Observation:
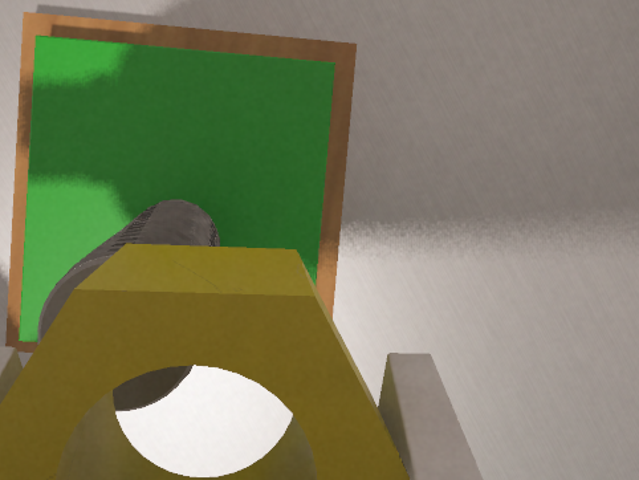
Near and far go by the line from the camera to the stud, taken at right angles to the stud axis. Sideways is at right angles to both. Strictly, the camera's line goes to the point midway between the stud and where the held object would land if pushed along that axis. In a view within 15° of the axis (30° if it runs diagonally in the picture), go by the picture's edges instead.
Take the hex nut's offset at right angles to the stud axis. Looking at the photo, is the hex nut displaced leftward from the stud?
No
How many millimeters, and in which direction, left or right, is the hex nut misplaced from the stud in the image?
14 mm, right
